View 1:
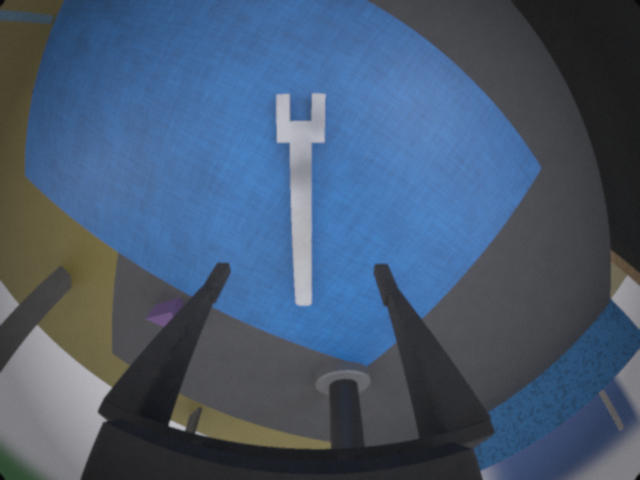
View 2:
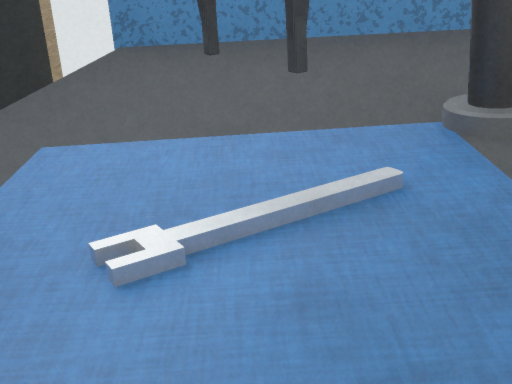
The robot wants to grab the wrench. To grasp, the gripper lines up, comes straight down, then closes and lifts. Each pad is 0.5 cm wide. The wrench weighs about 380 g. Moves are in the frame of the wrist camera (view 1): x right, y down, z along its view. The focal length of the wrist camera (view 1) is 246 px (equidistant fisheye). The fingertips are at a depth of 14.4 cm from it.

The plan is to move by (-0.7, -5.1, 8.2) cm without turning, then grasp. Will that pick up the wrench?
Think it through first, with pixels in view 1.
Open fingertips: (254, 203) and (347, 203)
Their height above the table: 0.5 cm
Way in: clear.
The fingers overlap it by 0.6 cm from their tips.
Width at the pads: 1.7 cm
Once gripped, the pads press on it head-on.
Weight: about 380 g
Center of mass: (301, 203), 0.0 cm horizontally from the middle of where it's gripped
The pads can hold that.
Answer: Yes

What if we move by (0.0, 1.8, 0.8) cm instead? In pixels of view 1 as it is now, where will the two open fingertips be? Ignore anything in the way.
(235, 292) and (370, 294)

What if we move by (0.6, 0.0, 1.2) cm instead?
(245, 265) and (378, 266)

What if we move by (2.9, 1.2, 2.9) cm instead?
(284, 280) and (402, 279)

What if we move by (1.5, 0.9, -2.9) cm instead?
(239, 293) and (414, 292)

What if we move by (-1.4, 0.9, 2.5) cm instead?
(225, 276) and (346, 278)

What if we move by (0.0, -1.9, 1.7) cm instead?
(238, 237) and (368, 237)

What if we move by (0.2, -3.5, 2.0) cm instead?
(242, 213) and (369, 214)

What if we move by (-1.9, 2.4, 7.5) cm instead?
(240, 284) and (333, 286)
